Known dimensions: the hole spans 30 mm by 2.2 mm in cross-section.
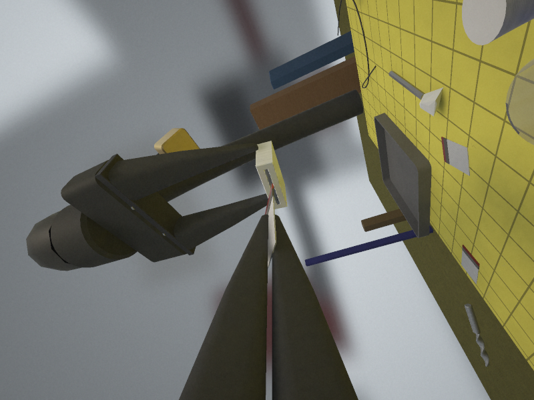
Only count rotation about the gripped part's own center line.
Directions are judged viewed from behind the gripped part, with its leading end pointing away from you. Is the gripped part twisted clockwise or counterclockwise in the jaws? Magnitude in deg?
8 deg clockwise
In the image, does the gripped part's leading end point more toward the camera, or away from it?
away
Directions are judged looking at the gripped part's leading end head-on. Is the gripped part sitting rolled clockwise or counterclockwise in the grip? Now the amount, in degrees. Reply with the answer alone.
8 deg counterclockwise
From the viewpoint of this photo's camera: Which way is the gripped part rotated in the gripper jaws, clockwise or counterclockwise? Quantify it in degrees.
8 deg clockwise
